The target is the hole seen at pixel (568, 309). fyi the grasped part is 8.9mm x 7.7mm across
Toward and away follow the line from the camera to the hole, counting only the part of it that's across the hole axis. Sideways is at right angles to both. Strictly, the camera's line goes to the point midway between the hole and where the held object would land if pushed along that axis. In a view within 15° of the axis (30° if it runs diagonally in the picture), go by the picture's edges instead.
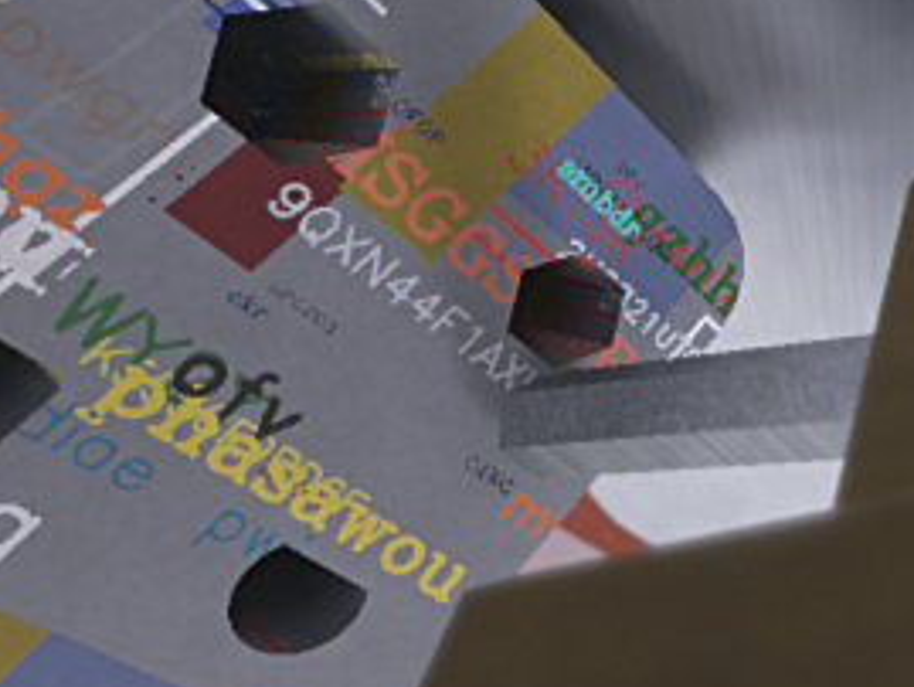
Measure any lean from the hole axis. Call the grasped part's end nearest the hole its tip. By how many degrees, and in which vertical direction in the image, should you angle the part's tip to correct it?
16° up

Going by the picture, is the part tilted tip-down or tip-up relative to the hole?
tip-down

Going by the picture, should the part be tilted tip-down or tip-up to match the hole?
tip-up

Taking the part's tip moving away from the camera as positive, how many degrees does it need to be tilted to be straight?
7°

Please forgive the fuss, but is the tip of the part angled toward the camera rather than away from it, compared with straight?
Yes

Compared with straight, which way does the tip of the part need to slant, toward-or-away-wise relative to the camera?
Away from the camera

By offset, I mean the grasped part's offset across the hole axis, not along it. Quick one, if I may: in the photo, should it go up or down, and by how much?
Up, 10 mm

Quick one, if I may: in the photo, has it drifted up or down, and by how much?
Down, 10 mm
